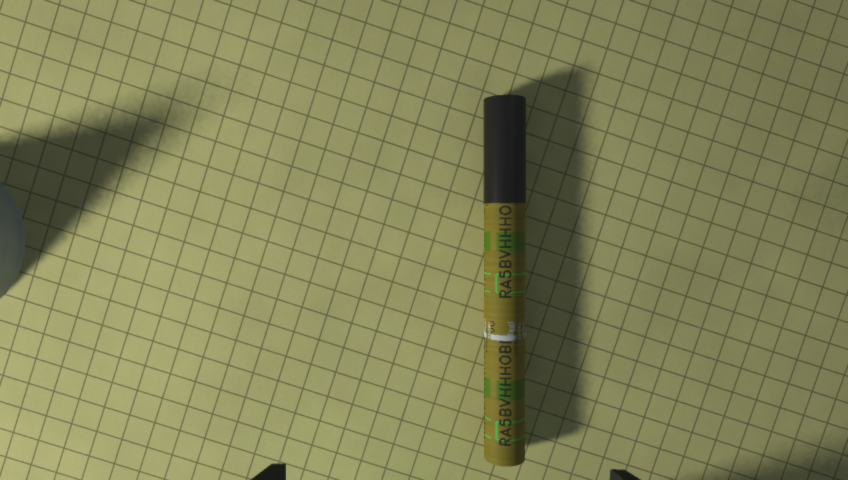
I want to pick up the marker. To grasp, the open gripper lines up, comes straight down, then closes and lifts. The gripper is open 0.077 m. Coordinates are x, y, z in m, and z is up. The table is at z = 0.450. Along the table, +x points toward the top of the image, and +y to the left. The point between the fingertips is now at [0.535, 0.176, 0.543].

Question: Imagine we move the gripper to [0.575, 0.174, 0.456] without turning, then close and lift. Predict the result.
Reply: It's held firmly, and lifts cleanly.

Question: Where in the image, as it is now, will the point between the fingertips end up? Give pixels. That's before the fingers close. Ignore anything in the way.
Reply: [438, 274]

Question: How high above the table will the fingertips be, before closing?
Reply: 0.006 m

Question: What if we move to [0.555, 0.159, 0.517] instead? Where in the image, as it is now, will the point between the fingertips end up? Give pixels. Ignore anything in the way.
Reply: [500, 366]

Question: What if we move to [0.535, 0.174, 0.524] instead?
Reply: [451, 446]

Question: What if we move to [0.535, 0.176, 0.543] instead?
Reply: [448, 478]

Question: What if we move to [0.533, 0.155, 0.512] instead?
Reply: [511, 433]

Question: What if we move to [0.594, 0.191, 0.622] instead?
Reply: [338, 249]

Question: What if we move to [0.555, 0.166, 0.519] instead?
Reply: [477, 367]
